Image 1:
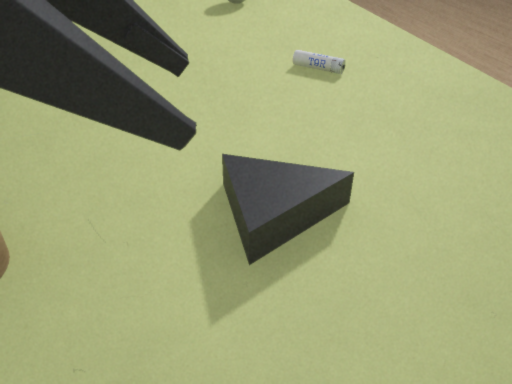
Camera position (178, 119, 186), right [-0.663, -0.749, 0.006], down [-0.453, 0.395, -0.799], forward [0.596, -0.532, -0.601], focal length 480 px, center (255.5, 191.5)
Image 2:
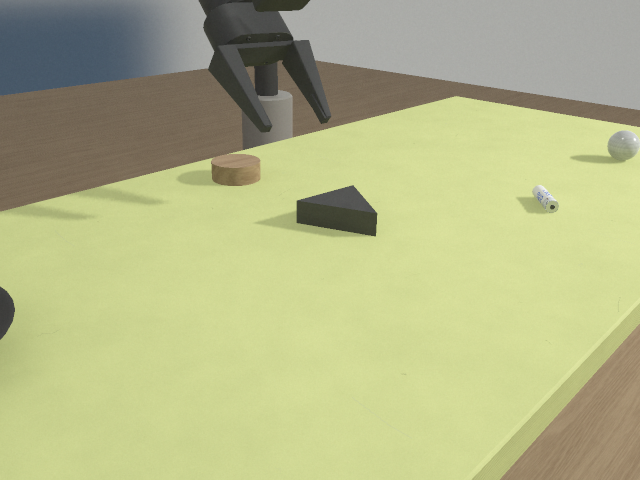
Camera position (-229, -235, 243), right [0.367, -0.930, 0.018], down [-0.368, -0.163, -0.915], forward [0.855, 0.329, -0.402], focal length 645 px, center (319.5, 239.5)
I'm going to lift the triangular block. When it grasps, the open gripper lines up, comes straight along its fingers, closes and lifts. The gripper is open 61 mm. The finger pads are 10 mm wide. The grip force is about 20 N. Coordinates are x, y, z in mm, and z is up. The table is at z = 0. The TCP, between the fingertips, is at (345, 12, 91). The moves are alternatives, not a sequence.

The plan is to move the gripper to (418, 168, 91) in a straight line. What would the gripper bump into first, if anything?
Nothing

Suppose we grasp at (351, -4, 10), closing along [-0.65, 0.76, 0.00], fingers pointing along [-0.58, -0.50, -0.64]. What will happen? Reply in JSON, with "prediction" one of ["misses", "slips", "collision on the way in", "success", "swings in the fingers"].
{"prediction": "collision on the way in"}

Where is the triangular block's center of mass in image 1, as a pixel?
(274, 199)

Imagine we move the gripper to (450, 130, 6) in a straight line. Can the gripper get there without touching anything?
No
